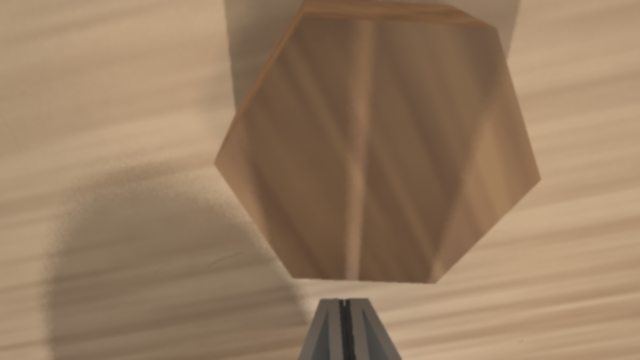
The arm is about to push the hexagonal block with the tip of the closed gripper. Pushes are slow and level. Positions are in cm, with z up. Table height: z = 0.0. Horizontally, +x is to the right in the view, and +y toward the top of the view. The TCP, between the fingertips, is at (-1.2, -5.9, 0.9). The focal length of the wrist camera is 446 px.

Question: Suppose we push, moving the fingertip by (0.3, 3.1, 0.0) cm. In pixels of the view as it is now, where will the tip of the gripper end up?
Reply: (361, 210)

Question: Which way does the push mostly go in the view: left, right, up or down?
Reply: up

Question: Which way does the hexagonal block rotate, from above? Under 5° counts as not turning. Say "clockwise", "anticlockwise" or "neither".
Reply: neither
